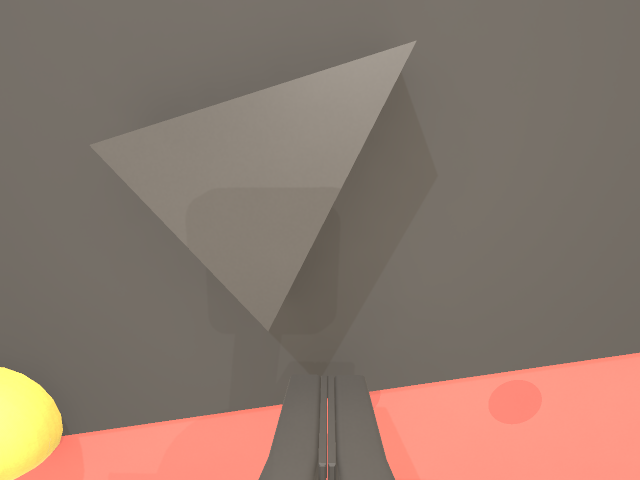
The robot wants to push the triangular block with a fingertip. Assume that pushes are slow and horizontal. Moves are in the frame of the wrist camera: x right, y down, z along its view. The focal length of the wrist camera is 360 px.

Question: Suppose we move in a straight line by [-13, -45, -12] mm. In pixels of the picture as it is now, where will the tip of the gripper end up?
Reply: [279, 244]

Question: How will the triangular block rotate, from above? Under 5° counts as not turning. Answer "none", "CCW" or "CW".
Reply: CW

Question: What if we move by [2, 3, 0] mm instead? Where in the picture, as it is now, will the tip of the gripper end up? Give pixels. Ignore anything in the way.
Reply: [332, 405]

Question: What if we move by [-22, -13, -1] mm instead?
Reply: [252, 353]
